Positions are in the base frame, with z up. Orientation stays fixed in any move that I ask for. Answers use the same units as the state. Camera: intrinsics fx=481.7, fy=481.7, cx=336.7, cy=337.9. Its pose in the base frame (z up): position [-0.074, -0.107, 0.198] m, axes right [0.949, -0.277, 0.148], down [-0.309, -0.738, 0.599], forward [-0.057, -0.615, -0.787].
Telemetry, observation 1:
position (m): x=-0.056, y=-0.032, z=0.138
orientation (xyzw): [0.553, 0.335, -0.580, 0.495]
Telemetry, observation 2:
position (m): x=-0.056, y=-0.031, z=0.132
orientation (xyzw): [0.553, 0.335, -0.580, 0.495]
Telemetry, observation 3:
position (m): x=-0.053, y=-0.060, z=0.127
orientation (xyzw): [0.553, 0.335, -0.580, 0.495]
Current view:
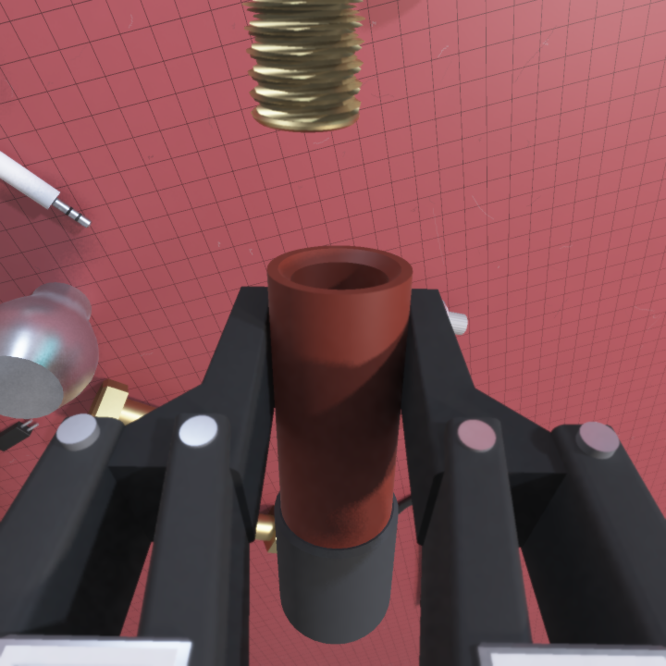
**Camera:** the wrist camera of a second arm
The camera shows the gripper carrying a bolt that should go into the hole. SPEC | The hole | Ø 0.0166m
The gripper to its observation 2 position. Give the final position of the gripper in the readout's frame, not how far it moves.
x=-0.056, y=-0.031, z=0.132

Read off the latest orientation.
[0.553, 0.335, -0.580, 0.495]

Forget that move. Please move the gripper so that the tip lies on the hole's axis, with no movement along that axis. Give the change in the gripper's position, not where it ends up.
x=0.005, y=-0.002, z=0.000
